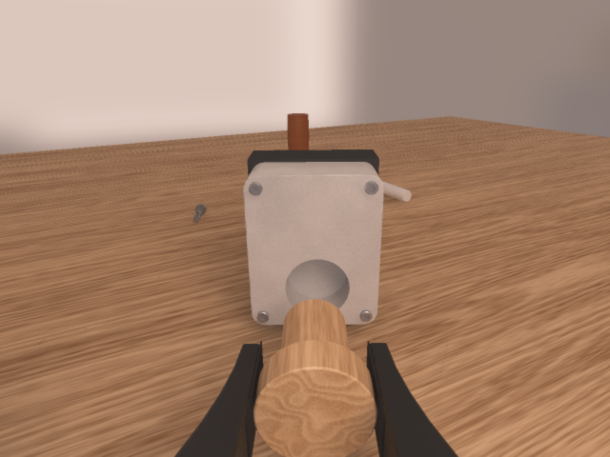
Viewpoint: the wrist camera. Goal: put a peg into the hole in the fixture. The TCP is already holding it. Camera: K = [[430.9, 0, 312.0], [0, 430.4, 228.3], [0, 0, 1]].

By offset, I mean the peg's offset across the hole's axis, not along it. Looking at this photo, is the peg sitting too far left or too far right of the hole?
It's sitting too far left.

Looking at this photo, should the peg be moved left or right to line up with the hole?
It should be moved right.
